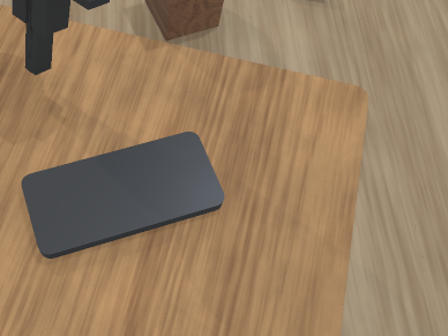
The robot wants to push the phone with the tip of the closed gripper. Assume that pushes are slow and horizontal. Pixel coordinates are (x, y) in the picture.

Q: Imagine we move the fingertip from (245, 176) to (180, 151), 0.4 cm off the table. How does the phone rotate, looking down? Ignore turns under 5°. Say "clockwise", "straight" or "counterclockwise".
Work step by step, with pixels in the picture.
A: In the picture, it goes mostly left.
The center of mass is at (122, 192).
The push's line passes above the center of mass.
Pushing left, above the center of mass, turns it counterclockwise.
Answer: counterclockwise
